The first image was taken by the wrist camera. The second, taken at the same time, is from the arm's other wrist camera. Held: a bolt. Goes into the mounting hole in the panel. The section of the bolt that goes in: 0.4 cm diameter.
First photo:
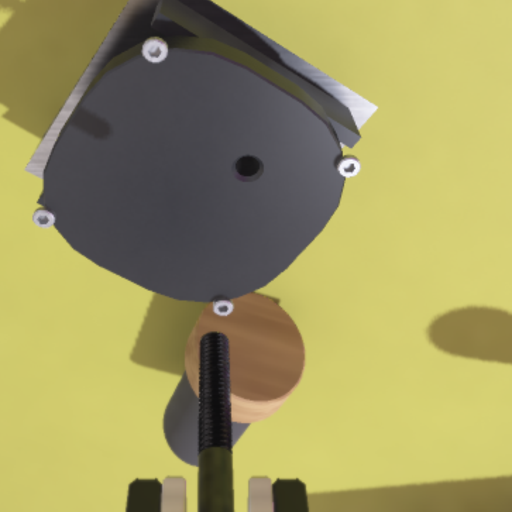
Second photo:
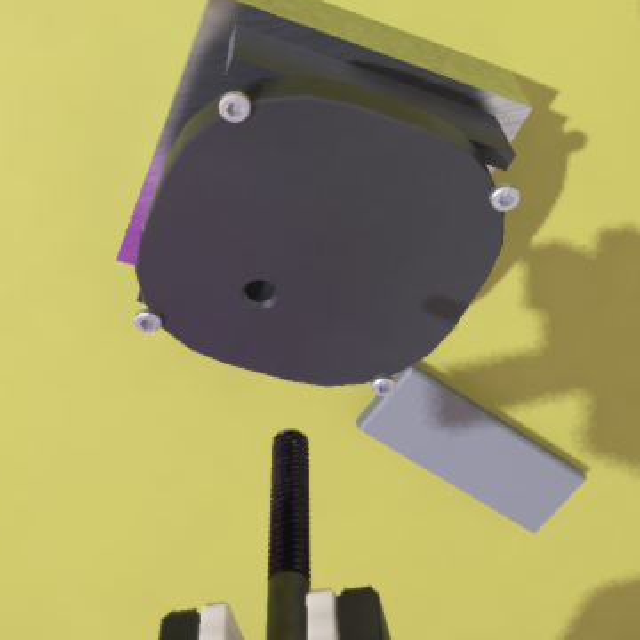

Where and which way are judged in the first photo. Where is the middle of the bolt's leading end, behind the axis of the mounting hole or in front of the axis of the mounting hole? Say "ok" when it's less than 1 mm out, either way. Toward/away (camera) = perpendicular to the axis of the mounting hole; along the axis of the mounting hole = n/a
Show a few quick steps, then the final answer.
The first photo: leading end at [214, 340], mounting hole at [247, 168]
The second photo: leading end at [290, 440], mounting hole at [259, 294]
Let g be the gap along the axis, d the offset away from the first photo's camera, and s the offset to the right in the first photo
s ≈ -6.0 mm
In the first photo it looks 22.6 mm out along the axis: 0.55 g + 0.83 d + 0.04 s = 22.6
In the second photo it looks 15.3 mm out along the axis: 0.68 g - 0.7 d + 0.21 s = 15.3
Solving: g = 31.3 mm, d = 6.8 mm
=> behind
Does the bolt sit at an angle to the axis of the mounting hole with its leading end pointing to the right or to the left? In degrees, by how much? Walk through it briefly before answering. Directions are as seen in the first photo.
Leading end at [214, 340]
20 mm back along its center line: [215, 502]
If it were straight, that would be at [212, 496]
The difference has a component of 2.5 px to the right
At about 9.55 px/mm, that's 2.5 / 9.55 = 0.3 mm
Its rear end leans asin(0.3 / 20) = 1° that way, so its leading end points to the left
=> 1° left
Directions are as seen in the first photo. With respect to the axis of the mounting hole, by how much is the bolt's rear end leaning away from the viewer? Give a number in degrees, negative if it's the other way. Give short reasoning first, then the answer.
Leading end at [214, 340]
20 mm back along its center line: [215, 502]
If it were straight, that would be at [212, 496]
The difference has a component of 5.5 px away from the viewer
At about 5.77 px/mm, that's 5.5 / 5.77 = 1.0 mm
Its rear end leans asin(1.0 / 20) = 3° that way, so its leading end points toward the viewer
=> +3
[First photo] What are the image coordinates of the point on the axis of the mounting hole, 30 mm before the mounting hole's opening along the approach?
[257, 294]
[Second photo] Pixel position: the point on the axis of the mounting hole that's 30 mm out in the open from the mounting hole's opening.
[254, 476]
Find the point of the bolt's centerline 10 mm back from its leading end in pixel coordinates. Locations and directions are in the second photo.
[289, 528]
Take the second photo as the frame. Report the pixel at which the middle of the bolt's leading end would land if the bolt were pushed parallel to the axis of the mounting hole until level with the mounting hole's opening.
[287, 252]
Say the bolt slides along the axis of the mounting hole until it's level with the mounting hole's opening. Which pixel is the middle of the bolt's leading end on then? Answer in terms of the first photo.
[215, 200]
